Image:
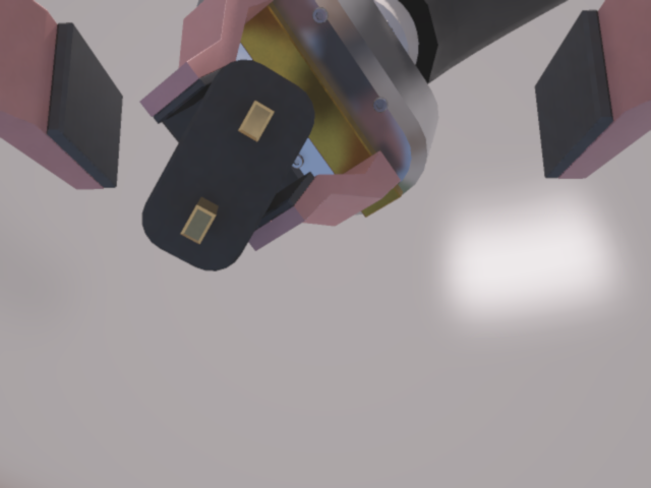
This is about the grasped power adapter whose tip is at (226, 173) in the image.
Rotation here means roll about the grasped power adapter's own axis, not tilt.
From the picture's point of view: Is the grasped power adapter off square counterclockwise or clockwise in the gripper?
Counterclockwise
